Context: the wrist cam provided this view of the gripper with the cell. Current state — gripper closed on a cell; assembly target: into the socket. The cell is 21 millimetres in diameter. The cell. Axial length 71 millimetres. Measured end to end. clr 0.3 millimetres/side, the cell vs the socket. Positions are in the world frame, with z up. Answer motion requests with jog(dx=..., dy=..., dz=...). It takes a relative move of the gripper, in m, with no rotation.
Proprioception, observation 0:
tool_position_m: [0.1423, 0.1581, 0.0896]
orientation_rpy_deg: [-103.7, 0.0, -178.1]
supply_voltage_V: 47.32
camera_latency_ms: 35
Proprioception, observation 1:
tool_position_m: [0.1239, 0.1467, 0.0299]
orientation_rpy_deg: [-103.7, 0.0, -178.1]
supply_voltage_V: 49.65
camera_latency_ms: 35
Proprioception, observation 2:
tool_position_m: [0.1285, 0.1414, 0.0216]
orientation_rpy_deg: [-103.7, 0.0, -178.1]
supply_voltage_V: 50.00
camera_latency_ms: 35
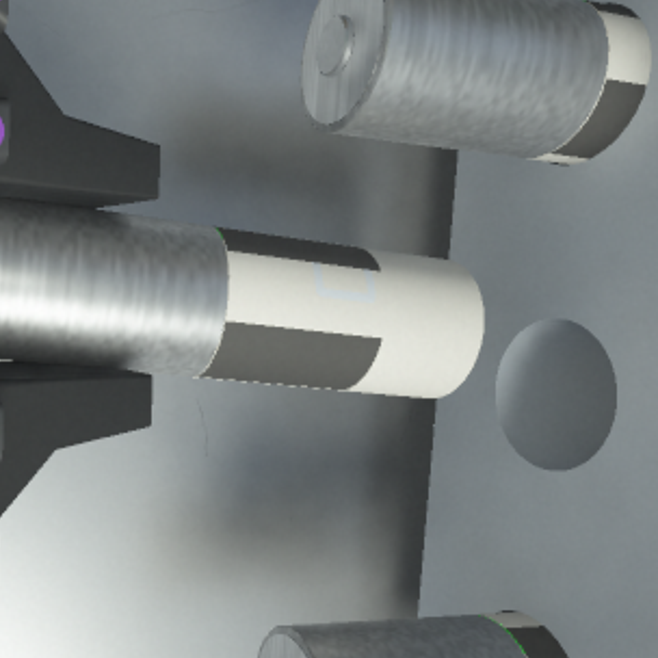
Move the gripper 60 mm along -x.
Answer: jog(dx=-0.0600, dy=0.0000, dz=0.0000)

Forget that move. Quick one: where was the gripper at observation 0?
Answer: [0.1423, 0.1581, 0.0896]

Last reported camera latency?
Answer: 35 ms
